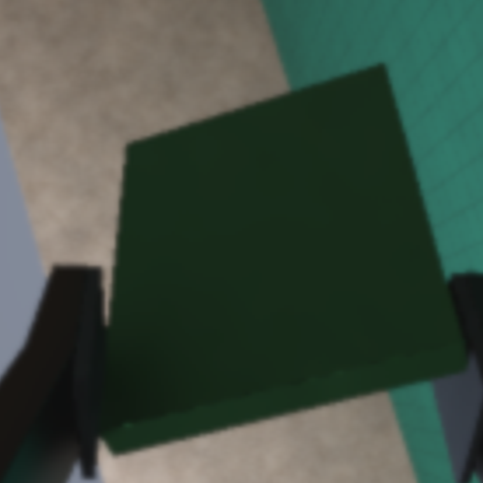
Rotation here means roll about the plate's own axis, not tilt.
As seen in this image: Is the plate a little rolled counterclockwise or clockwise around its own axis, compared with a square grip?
counterclockwise
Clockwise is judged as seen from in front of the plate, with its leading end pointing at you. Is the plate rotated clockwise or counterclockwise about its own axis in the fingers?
clockwise
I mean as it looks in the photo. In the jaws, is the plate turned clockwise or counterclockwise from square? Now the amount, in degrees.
counterclockwise, 22 deg
